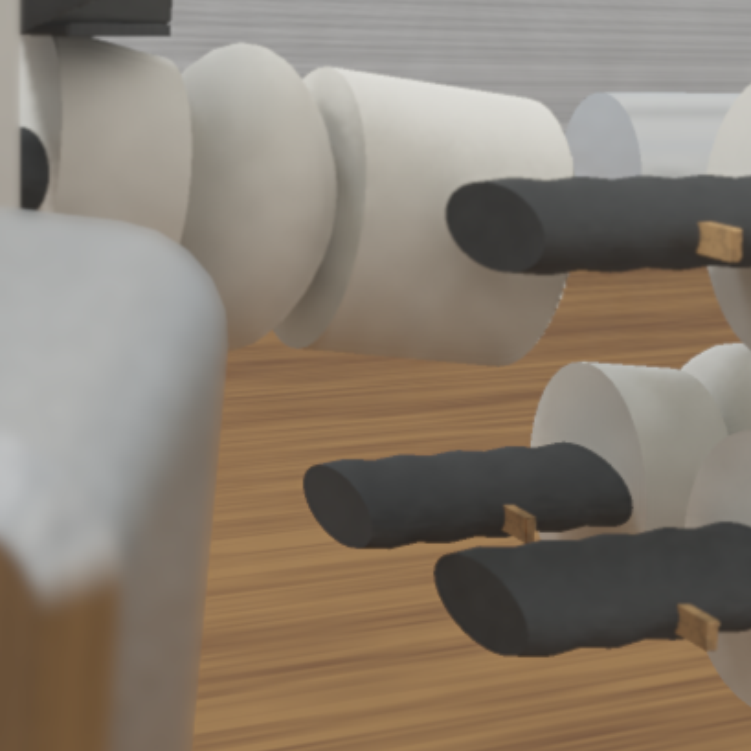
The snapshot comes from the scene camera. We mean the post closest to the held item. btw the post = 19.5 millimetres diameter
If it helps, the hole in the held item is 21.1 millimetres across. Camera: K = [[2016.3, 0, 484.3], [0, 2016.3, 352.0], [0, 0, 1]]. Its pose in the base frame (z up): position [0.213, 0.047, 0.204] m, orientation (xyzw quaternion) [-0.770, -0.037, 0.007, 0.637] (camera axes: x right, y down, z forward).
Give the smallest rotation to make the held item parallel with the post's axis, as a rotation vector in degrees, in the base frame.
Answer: [4, -7, 0]

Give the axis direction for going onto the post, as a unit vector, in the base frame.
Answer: [0.87, 0.49, 0.00]

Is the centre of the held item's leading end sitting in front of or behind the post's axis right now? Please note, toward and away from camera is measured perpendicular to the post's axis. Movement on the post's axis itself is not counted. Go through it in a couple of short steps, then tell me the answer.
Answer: Leading end at [510, 233], post at [599, 178]
Gap along the axis ≈ 15.2 mm
Pushed straight on, it lands at [633, 229]
Its miss has a component of 33.7 px toward the viewer
Scale that way ≈ 4.37 px/mm
Offset = 33.7 / 4.37 = 7.7 mm
Answer: in front

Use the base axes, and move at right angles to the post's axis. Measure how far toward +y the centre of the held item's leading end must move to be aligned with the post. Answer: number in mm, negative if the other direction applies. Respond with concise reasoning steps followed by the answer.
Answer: Move toward the bottom of the picture ≈ -5.8 mm, along [0.06, -0.11, -0.99]
Move away from the viewer ≈ 7.7 mm, along [-0.49, 0.86, -0.13]
y: -5.8 × -0.11 + 7.7 × 0.86 = 7.3 mm
Answer: 7.3

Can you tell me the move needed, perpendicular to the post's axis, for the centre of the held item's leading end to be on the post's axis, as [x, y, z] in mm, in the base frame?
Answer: [-4.1, 7.3, 4.8]

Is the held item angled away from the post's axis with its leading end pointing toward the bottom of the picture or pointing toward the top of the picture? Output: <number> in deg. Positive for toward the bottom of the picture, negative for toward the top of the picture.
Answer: 8

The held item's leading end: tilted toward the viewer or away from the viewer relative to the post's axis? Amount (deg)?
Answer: 1 degree away

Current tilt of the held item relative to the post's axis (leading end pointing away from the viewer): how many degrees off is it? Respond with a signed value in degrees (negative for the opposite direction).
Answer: 1
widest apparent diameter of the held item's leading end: 268 px
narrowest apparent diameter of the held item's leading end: 123 px
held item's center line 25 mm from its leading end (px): [294, 206]
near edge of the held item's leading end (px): [576, 233]
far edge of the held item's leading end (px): [451, 232]
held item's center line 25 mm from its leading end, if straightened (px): [291, 239]
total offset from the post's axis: 9.7 mm
